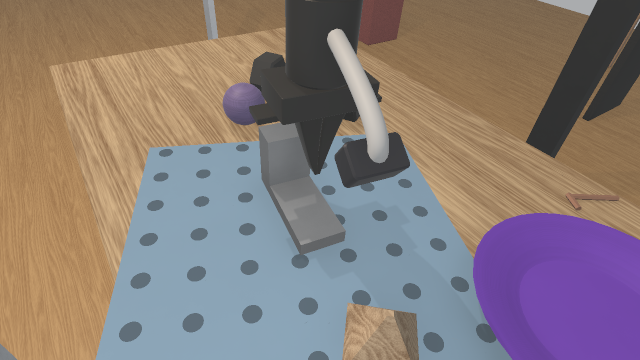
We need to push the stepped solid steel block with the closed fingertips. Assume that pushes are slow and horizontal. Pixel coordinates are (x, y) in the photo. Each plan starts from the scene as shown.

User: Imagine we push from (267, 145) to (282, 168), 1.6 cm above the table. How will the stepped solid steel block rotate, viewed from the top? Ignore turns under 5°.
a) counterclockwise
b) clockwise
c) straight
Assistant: c

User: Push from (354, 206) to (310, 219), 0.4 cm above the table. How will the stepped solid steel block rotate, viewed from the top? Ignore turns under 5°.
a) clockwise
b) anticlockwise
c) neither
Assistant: a

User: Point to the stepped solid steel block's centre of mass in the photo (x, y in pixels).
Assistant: (292, 177)
